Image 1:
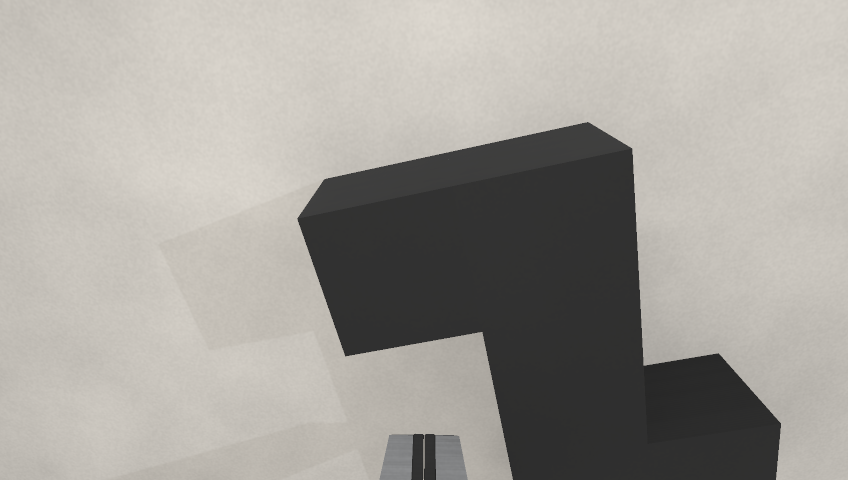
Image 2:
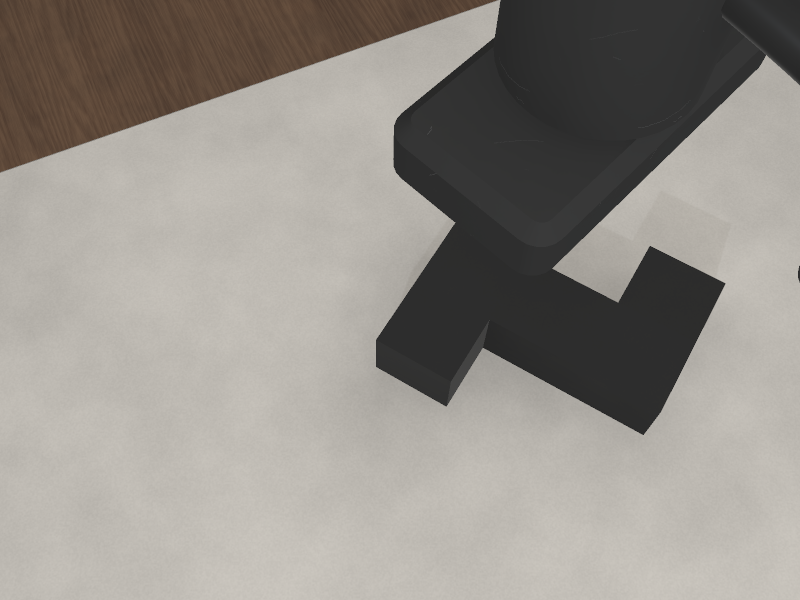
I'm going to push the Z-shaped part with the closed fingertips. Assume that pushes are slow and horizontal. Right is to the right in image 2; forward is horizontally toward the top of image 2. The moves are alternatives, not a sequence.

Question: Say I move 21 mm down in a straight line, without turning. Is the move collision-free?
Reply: No

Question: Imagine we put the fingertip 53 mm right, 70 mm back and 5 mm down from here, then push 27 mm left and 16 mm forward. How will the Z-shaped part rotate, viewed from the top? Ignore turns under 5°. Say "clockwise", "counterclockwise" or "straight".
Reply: straight

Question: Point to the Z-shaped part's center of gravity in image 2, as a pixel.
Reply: (548, 325)

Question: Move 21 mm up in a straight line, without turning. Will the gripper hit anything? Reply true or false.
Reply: false
